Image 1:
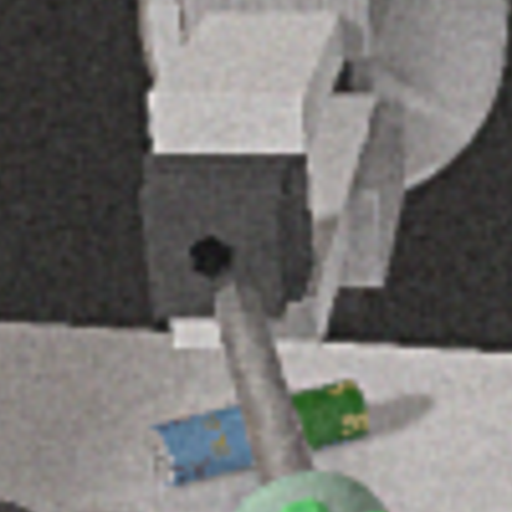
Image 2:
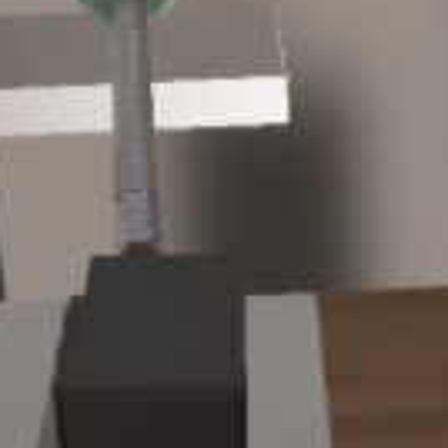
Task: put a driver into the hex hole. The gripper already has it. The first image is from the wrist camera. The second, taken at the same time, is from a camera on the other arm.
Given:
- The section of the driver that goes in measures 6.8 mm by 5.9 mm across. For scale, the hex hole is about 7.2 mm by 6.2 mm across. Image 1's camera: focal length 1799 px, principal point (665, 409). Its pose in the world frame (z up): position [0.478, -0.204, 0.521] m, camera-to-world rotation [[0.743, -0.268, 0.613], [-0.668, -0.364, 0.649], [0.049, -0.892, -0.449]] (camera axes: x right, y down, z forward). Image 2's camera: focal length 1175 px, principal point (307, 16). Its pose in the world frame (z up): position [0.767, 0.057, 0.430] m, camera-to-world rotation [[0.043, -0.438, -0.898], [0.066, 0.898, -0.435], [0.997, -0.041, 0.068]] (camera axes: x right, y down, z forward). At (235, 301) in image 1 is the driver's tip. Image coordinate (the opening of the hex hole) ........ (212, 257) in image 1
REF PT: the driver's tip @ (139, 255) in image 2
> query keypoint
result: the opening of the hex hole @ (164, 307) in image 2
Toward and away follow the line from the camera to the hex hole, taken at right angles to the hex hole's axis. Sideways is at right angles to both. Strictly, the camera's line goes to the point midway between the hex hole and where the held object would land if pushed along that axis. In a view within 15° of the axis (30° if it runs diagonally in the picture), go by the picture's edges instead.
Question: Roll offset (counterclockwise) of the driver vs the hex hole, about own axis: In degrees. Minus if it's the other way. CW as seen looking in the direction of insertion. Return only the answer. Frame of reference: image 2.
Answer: 0
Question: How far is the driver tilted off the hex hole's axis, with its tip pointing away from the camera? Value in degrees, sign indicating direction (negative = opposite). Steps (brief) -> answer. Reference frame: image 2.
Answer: Tip at (139, 255)
50 mm back along its center line: (129, 31)
If it were straight, that would be at (158, 91)
The difference has a component of 62.4 px towards the camera
At about 4.82 px/mm, that's 62.4 / 4.82 = 12.9 mm
Its back end leans asin(12.9 / 50) = 15° that way, so its tip points away from the camera
Final answer: 15
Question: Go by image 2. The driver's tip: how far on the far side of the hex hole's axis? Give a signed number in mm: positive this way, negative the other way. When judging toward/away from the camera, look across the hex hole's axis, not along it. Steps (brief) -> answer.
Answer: Image 2: tip at (139, 255), hex hole at (164, 307)
Image 1: tip at (235, 301), hex hole at (212, 257)
Let g be the gap along the axis, d the offset away from image 2's camera, and s the offset to the right in image 2
s ≈ -4.4 mm
In image 2 it looks 7.4 mm out along the axis: 0.64 g - 0.77 d - 0.02 s = 7.4
In image 1 it looks 4.3 mm out along the axis: 0.4 g + 0.51 d - 0.76 s = 4.3
Solving: g = 7.0 mm, d = -3.6 mm
Final answer: -3.6
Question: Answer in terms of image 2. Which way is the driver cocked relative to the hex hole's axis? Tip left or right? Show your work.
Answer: Tip at (139, 255)
50 mm back along its center line: (129, 31)
If it were straight, that would be at (158, 91)
The difference has a component of 32.9 px left
At about 5.53 px/mm, that's 32.9 / 5.53 = 5.9 mm
Its back end leans asin(5.9 / 50) = 7° that way, so its tip points right
Final answer: right
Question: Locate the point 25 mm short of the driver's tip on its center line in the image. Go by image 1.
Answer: (260, 385)
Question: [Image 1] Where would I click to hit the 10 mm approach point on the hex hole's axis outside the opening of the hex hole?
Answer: (200, 283)
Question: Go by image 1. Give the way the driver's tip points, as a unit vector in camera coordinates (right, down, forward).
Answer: [-0.33, -0.49, 0.81]
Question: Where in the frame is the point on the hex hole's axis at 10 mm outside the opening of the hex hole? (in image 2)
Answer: (168, 264)
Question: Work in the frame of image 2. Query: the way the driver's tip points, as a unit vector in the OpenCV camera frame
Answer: [0.14, 0.66, -0.74]
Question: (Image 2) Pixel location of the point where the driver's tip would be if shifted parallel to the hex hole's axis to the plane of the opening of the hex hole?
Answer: (135, 285)
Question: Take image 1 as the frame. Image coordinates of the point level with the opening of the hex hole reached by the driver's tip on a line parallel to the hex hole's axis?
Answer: (242, 282)
